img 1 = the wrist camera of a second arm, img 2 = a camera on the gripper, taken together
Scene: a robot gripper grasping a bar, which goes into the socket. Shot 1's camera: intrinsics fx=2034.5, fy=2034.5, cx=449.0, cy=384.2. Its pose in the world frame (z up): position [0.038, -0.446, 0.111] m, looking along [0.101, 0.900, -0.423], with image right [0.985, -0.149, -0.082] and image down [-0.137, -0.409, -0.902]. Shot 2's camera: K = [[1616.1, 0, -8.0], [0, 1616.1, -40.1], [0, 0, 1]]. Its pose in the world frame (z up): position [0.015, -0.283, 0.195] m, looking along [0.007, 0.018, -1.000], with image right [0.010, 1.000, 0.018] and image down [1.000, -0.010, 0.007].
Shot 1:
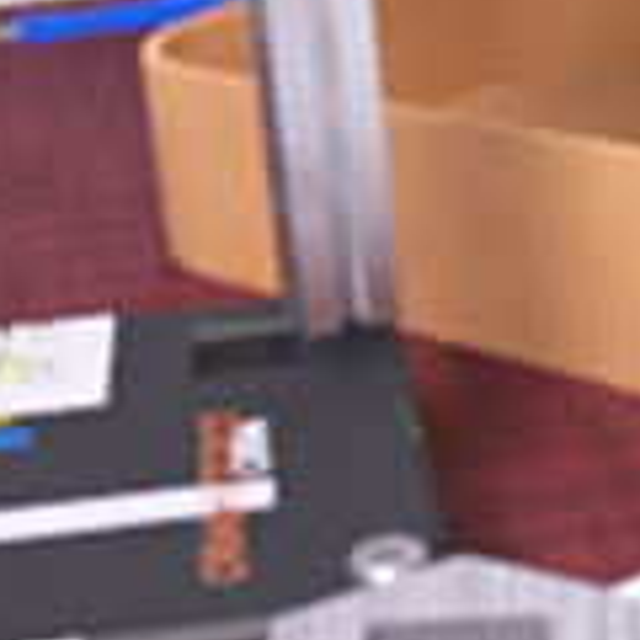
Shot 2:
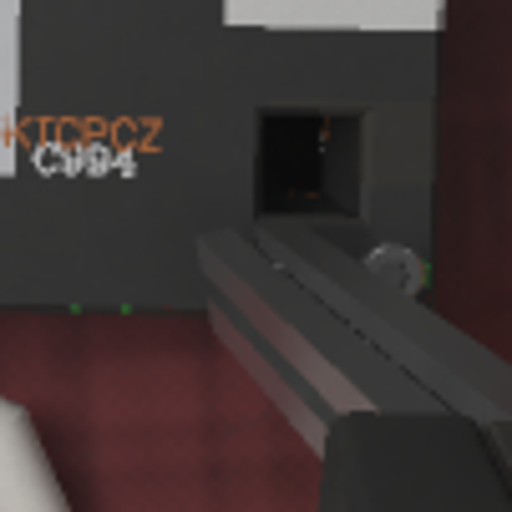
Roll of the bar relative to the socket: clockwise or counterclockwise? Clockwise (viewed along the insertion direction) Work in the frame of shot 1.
Counterclockwise

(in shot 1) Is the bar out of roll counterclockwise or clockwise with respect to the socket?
Counterclockwise

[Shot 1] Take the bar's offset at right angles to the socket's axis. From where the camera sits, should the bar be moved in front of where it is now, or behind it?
behind

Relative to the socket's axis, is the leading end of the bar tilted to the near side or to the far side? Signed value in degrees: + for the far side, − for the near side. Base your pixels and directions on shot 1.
-3

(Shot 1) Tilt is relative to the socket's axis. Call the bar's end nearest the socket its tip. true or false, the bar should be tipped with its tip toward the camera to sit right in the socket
false
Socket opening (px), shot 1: [246, 346]
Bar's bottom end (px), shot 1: [341, 312]
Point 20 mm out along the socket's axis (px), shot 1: [221, 168]
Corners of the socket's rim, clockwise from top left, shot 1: [195, 332], [294, 321], [298, 360], [195, 373]
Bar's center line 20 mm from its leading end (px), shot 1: [319, 123]
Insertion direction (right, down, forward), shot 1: [0.08, 0.90, 0.42]
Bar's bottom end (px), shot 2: [251, 272]
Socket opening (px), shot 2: [313, 166]
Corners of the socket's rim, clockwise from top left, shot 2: [264, 114], [365, 117], [362, 218], [261, 215]
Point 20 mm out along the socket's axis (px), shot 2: [359, 195]
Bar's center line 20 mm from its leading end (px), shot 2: [300, 317]
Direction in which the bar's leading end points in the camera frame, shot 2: [-0.06, -0.01, 1.00]
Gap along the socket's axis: 5.6 mm
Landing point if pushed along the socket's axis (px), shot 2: [241, 262]
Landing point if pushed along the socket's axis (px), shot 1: [347, 362]

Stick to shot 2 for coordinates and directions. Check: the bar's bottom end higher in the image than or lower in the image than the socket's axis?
Lower

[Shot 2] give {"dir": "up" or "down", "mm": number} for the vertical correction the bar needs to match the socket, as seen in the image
{"dir": "up", "mm": 10.1}
